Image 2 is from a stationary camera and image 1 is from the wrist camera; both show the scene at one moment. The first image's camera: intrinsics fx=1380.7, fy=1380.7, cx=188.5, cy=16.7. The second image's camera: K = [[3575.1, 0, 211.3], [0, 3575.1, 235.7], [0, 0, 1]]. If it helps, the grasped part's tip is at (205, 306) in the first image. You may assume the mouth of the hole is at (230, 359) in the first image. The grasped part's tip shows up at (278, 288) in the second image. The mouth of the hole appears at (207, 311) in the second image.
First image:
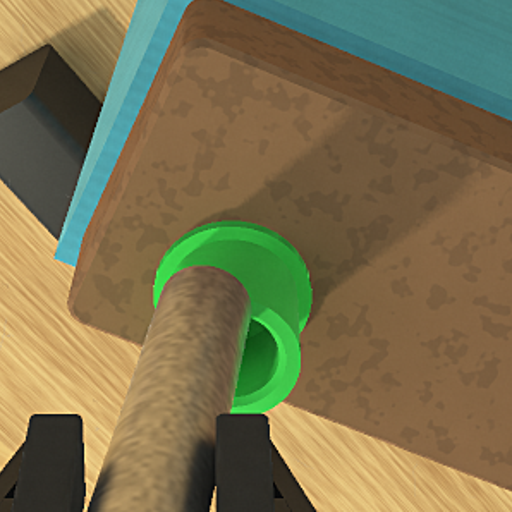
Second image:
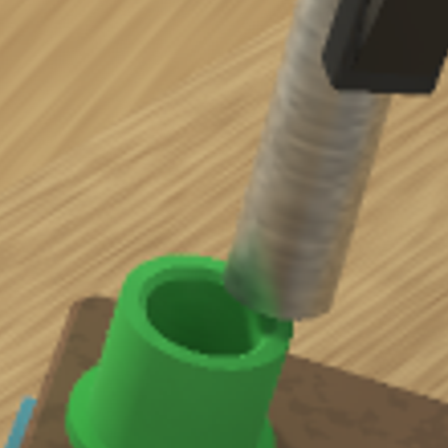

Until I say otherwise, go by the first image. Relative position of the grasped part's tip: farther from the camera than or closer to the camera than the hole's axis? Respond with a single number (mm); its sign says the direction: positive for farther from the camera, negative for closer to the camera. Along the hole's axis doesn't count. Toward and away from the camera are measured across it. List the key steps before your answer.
The first image: tip at (205, 306), hole at (230, 359)
The second image: tip at (278, 288), hole at (207, 311)
Let g be the gap along the axis, d the offset away from the first image's camera, and s the offset to the right in the first image
s ≈ -3.6 mm
In the first image it looks -6.5 mm out along the axis: 0.55 g + 0.84 d + 0.01 s = -6.5
In the second image it looks 4.4 mm out along the axis: 0.8 g - 0.22 d - 0.57 s = 4.4
Solving: g = 0.7 mm, d = -8.1 mm
Final answer: -8.1

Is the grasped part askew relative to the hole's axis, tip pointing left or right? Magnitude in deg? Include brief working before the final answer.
Tip at (205, 306)
30 mm back along its center line: (166, 448)
If it were straight, that would be at (196, 452)
The difference has a component of 29.9 px left
At about 9.28 px/mm, that's 29.9 / 9.28 = 3.2 mm
Its rear end leans asin(3.2 / 30) = 6° that way, so its tip points right
Final answer: right, 6°
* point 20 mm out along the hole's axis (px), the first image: (227, 455)
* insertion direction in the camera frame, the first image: [0.04, -0.33, 0.94]
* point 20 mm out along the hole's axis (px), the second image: (254, 158)
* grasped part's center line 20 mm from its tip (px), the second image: (323, 125)
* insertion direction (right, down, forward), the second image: [-0.24, 0.77, 0.59]
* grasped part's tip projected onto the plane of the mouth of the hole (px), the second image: (276, 294)
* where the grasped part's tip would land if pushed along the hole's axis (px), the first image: (205, 303)

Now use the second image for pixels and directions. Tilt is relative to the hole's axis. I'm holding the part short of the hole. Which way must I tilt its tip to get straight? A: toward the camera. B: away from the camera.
B

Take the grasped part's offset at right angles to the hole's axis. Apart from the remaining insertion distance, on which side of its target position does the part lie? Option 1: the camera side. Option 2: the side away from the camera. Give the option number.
2

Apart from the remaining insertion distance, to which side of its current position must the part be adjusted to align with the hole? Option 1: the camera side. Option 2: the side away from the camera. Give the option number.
1
